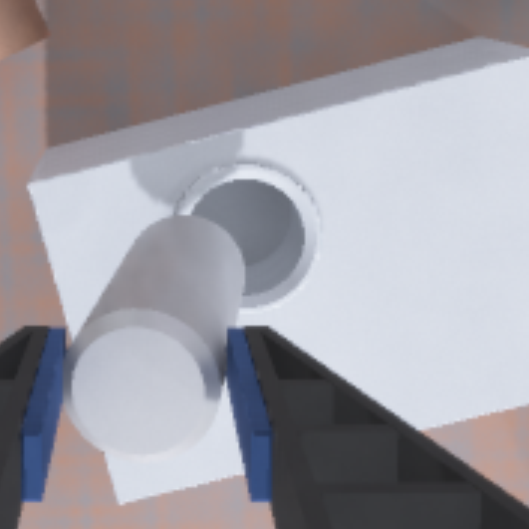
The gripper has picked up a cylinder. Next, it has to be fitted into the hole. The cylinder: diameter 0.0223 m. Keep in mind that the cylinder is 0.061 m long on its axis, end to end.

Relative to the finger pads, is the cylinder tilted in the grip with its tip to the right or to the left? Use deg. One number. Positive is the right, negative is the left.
8
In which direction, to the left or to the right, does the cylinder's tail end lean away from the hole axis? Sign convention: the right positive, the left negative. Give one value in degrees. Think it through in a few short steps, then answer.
Tip at x=186, y=270
50 mm back along its center line: x=149, y=362
If it were straight, that would be at x=197, y=360
The difference has a component of 48.2 px to the left
At about 6.91 px/mm, that's 48.2 / 6.91 = 7.0 mm
Its tail end leans asin(7.0 / 50) = 8° that way, so its tip points to the right
So: -8
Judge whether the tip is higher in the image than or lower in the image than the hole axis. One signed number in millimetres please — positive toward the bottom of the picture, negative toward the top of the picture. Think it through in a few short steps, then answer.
Tip at x=186, y=270, hole at x=245, y=240
Gap along the axis ≈ 10.9 mm
Pushed straight in, it lands at x=184, y=256
Its miss has a component of 16.0 px toward the bottom of the picture
Scale that way ≈ 4.99 px/mm
Offset = 16.0 / 4.99 = 3.2 mm
So: 3.2
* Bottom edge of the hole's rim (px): x=244, y=298
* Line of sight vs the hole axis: 14°
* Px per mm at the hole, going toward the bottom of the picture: 5.0
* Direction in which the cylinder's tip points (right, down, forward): [0.14, -0.18, 0.97]
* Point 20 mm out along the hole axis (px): x=255, y=266
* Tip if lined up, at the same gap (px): x=250, y=253
